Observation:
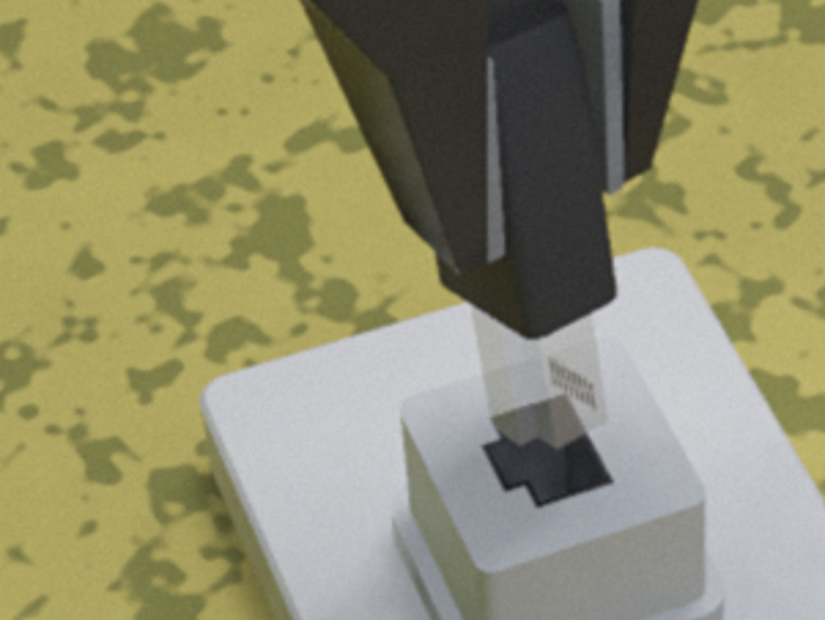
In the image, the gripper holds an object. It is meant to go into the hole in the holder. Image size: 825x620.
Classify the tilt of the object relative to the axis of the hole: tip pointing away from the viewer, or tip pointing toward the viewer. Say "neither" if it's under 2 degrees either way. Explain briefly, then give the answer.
If it were straight, the object would be seen about 42° from end-on
It's seen about 56° from end-on
Its rear end leans 56 - 42 = 14° away from the viewer, so its tip points toward the viewer
So: toward
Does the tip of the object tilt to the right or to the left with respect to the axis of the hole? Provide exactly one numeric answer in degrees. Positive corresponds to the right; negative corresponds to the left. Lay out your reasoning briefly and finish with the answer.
Tip at (549, 414)
30 mm back along its center line: (507, 164)
If it were straight, that would be at (539, 208)
The difference has a component of 29.7 px to the left
At about 10.37 px/mm, that's 29.7 / 10.37 = 2.9 mm
Its rear end leans asin(2.9 / 30) = 6° that way, so its tip points to the right
So: +6
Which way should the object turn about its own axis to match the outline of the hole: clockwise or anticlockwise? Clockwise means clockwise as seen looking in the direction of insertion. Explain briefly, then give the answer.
Across its tip, its midline runs from (515, 433) to (583, 396)
Matched to the hole, that would run from (509, 427) to (589, 401)
So it's rolled about 16° anticlockwise
So: clockwise
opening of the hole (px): (551, 450)
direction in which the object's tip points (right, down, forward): [0.07, 0.84, 0.54]
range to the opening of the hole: 34.1 cm
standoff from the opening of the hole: 5.5 mm
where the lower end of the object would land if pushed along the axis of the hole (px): (551, 449)
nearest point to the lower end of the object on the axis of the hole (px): (549, 414)
